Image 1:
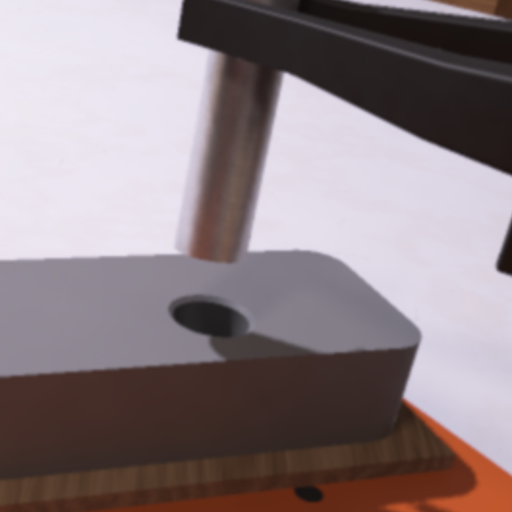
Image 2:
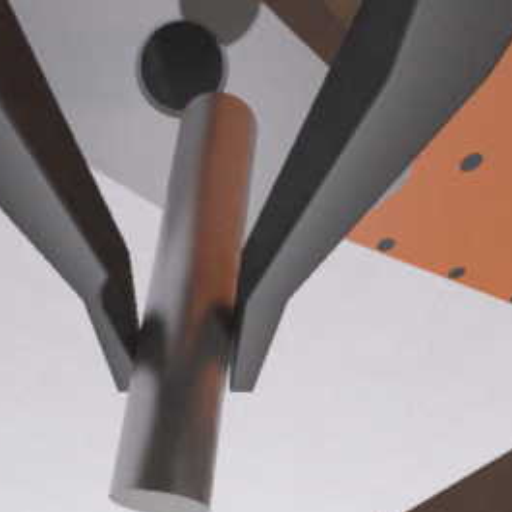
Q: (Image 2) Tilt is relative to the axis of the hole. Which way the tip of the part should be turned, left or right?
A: It should be turned to the left.
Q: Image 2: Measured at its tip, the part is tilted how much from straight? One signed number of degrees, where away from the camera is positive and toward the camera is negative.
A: -3°
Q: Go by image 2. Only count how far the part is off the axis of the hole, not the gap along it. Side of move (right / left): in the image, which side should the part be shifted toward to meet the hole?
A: Left
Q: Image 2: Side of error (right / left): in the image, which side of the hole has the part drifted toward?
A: Right
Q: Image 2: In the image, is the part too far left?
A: No
